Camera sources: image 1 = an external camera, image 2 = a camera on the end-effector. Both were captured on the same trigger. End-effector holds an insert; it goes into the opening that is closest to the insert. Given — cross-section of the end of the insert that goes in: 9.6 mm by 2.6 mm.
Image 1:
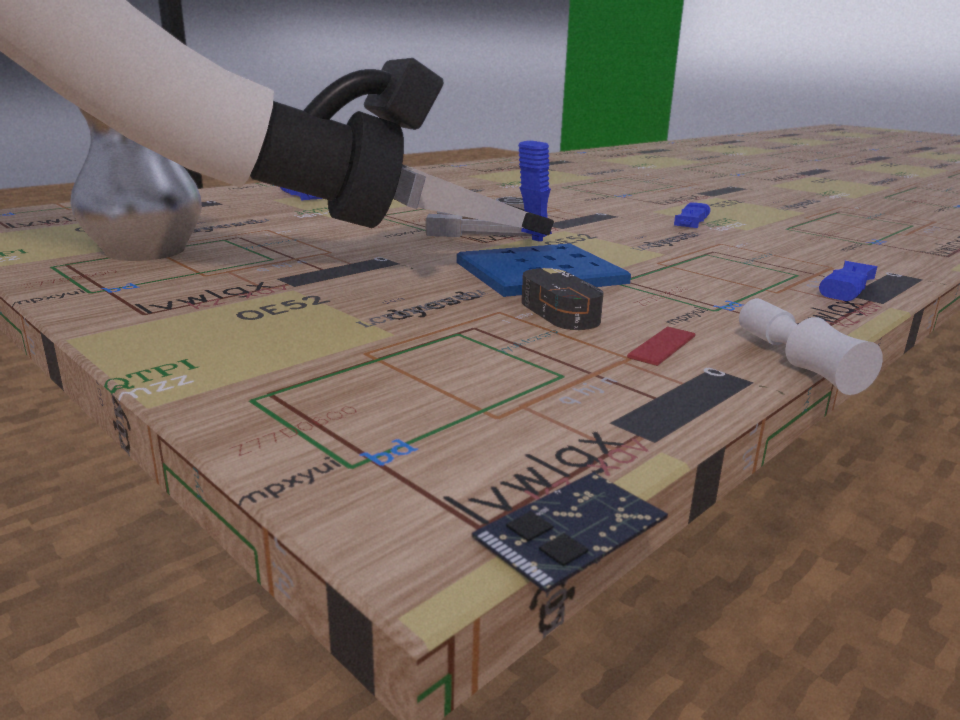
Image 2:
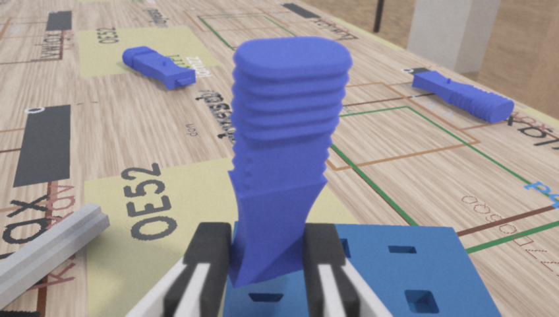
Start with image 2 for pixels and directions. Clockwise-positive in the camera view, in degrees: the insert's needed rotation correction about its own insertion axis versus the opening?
22°
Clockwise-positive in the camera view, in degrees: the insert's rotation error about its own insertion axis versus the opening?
-22°
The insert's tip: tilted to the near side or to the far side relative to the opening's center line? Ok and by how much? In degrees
far side, 7°
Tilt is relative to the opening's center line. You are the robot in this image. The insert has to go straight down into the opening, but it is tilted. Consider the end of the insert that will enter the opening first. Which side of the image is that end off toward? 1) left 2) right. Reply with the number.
1
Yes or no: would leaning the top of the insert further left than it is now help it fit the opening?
yes
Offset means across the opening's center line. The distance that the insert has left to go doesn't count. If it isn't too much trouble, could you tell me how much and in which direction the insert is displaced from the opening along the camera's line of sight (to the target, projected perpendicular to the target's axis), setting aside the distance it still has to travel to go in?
1.2 mm away from the camera
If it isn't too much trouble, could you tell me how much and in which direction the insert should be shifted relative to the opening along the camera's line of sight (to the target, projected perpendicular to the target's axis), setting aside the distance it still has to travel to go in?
1.2 mm toward the camera
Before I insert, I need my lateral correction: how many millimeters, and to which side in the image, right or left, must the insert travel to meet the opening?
0.8 mm, right
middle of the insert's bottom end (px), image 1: (536, 240)
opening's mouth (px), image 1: (535, 249)
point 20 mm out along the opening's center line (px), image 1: (536, 221)
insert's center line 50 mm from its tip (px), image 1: (534, 168)
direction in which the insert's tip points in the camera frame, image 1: [0.06, 0.88, 0.48]
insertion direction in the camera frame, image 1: [-0.03, 0.92, 0.38]
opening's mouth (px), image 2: (265, 297)
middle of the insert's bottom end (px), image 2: (263, 277)
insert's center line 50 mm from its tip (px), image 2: (284, 126)
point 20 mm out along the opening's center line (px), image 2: (268, 243)
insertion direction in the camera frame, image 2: [-0.05, 0.85, 0.52]
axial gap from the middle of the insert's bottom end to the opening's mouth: 6.6 mm
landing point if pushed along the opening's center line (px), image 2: (263, 294)
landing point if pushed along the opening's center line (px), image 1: (536, 249)
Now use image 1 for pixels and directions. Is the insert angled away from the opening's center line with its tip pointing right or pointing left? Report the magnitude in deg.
right, 5°
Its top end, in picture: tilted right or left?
left
